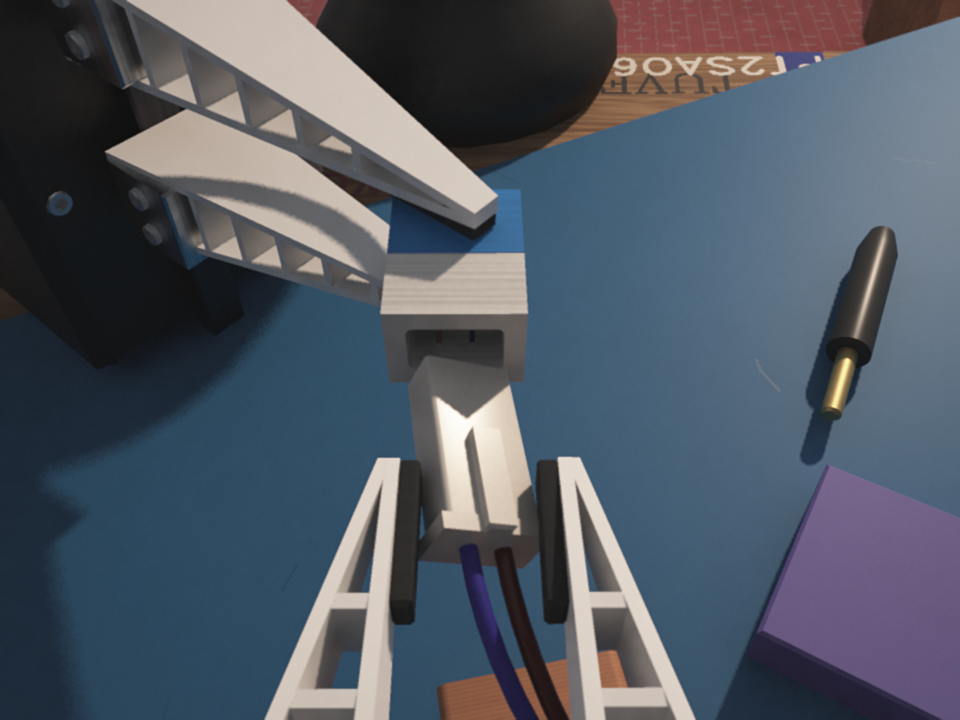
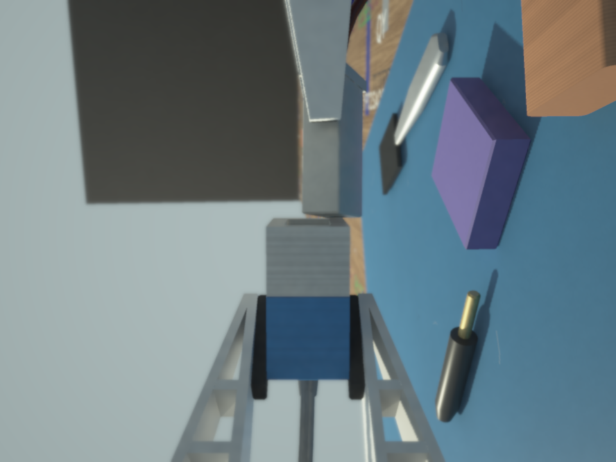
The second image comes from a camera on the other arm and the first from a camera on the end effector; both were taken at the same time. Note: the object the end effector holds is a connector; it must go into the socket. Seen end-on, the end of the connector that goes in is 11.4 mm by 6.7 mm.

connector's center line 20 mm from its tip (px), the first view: [480, 514]
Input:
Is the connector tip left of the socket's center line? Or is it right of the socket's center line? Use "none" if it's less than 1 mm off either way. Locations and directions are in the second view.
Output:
right
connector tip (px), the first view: [457, 377]
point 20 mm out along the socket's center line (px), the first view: [452, 487]
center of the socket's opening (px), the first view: [455, 349]
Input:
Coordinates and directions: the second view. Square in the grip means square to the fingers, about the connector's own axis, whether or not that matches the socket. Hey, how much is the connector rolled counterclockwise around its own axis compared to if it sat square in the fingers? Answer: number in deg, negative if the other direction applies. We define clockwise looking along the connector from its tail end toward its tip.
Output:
-25
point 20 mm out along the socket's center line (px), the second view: [307, 100]
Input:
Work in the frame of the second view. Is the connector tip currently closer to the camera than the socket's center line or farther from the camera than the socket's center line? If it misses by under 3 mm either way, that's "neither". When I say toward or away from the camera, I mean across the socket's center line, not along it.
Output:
neither
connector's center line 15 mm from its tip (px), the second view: [333, 127]
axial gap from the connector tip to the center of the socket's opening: 1 mm
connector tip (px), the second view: [333, 215]
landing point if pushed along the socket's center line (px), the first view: [457, 371]
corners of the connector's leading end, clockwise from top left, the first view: [425, 352], [508, 368], [486, 400], [406, 386]
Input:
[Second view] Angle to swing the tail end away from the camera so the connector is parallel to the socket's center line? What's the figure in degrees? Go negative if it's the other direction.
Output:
-8
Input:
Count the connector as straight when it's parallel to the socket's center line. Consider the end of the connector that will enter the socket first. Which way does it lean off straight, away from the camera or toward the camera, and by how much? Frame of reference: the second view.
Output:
Toward the camera, 8°
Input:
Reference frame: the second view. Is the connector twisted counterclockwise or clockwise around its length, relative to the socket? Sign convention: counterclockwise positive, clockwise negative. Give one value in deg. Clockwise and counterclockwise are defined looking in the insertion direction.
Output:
-25
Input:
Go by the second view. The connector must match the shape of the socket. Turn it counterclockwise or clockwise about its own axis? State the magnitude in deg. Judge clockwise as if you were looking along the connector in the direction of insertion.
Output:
counterclockwise, 25 degrees
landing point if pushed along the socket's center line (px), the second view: [333, 221]
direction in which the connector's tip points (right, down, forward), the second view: [-0.01, 1.00, -0.04]
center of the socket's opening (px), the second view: [307, 221]
